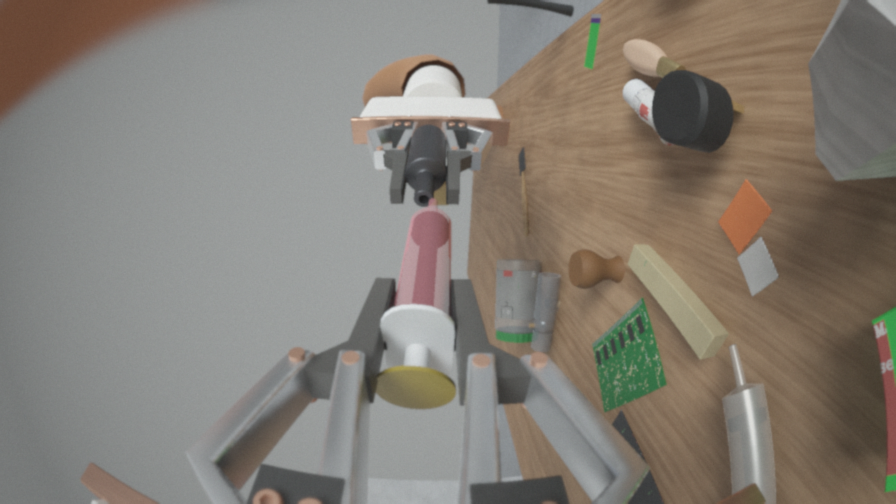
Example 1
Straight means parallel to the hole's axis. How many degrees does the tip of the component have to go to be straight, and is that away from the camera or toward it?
7°, toward the camera
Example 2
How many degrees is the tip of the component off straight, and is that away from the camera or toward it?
7°, away from the camera
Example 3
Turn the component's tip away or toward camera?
toward
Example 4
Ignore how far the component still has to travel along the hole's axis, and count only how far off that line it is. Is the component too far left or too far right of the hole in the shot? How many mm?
Right, 5.5 mm
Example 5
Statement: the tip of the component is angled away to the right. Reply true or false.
true
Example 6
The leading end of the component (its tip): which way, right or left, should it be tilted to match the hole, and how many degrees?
Left, 2°
